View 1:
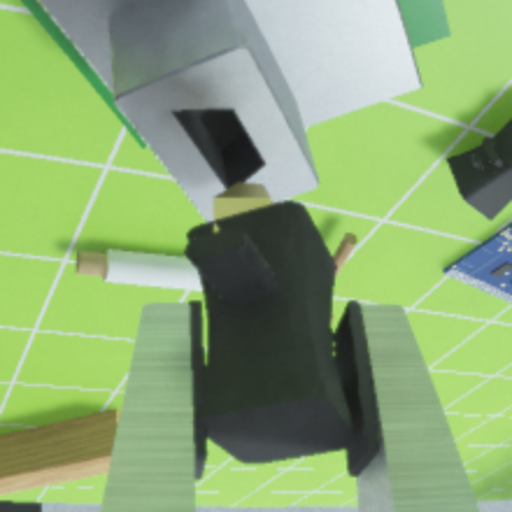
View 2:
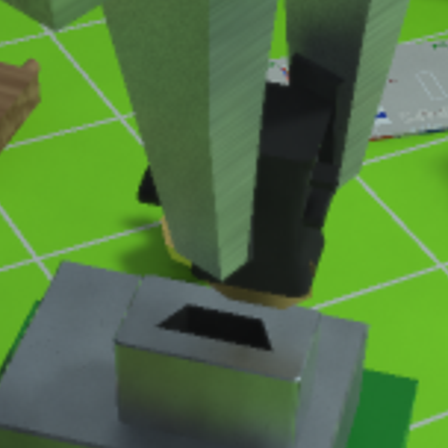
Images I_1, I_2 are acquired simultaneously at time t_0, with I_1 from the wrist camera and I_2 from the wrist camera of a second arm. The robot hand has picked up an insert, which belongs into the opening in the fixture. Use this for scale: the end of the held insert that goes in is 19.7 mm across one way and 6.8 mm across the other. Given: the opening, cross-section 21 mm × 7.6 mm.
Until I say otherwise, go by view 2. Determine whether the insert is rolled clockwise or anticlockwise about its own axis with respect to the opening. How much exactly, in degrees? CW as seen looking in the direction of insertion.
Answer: 0°
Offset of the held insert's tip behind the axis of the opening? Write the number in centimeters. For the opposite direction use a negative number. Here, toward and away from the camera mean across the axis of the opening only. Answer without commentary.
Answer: 0.04
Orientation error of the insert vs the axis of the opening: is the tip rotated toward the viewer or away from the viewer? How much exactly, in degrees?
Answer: away, 4°
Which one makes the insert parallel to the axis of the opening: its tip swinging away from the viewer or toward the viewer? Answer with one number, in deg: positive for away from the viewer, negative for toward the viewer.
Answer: -4
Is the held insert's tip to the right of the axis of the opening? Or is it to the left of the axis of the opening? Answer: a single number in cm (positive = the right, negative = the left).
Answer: 0.64
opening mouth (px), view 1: [226, 146]
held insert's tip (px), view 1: [259, 198]
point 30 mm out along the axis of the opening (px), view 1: [260, 331]
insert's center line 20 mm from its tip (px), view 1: [271, 322]
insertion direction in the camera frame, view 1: [-0.08, -0.87, 0.48]
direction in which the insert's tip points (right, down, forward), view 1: [0.00, -0.89, 0.46]
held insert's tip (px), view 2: [257, 298]
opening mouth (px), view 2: [219, 325]
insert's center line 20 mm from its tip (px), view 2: [259, 201]
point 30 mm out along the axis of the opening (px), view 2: [223, 171]
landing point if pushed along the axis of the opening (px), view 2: [256, 326]
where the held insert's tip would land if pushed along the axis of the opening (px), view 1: [253, 167]
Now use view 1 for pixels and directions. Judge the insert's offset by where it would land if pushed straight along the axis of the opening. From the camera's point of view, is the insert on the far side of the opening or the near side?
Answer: The far side
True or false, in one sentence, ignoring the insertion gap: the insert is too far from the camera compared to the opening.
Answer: True, it is too far from the camera.
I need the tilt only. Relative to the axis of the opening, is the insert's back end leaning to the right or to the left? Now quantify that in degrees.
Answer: left, 5°
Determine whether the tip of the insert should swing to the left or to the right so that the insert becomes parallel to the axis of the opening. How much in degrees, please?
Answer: left, 5°
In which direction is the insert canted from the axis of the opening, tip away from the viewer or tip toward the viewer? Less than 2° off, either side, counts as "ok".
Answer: ok
